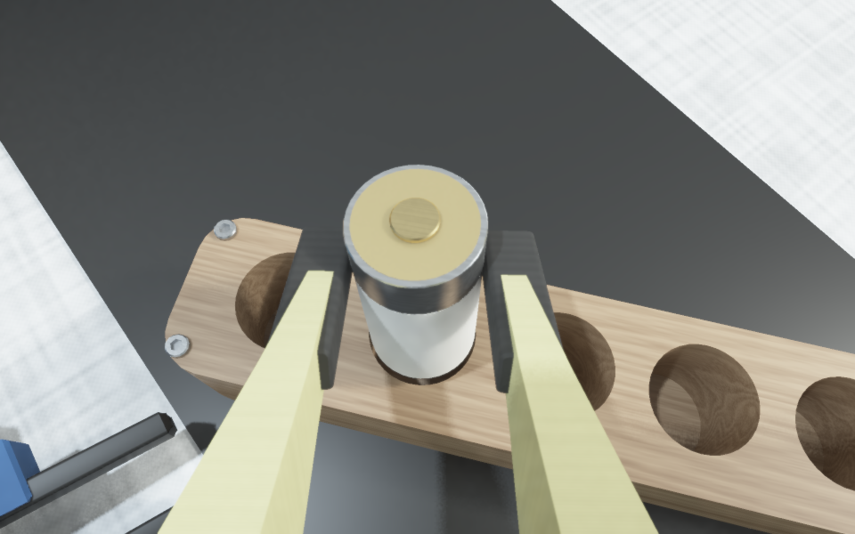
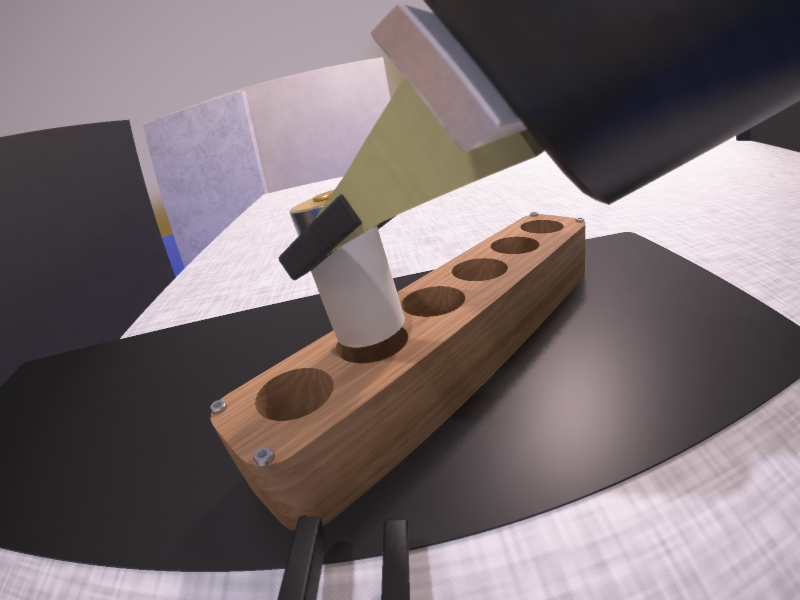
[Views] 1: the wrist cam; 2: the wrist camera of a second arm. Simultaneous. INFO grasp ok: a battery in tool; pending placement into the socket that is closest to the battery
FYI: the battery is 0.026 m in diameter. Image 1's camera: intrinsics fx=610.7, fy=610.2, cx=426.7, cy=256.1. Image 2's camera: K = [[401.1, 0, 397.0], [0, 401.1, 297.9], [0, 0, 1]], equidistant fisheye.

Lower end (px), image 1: [422, 328]
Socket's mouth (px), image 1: [422, 331]
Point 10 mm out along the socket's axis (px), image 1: [423, 320]
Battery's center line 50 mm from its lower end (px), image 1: [415, 221]
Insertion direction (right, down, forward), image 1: [-0.02, 0.40, 0.92]
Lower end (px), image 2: [370, 327]
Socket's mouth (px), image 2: [371, 341]
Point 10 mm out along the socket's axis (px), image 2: [366, 318]
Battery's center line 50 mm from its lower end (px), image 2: [326, 197]
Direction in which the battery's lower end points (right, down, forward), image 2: [0.26, 0.87, 0.42]
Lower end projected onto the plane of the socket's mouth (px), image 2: [373, 341]
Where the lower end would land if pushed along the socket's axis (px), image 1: [422, 335]
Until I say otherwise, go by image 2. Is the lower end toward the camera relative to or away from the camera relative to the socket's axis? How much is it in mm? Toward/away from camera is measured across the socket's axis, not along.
Toward, 0.7 mm
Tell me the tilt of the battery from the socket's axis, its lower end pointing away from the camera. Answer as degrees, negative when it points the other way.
-2
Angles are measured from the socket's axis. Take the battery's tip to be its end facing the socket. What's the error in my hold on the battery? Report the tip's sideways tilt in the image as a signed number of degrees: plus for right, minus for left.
6°
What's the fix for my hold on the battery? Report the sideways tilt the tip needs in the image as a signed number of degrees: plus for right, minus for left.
-6°
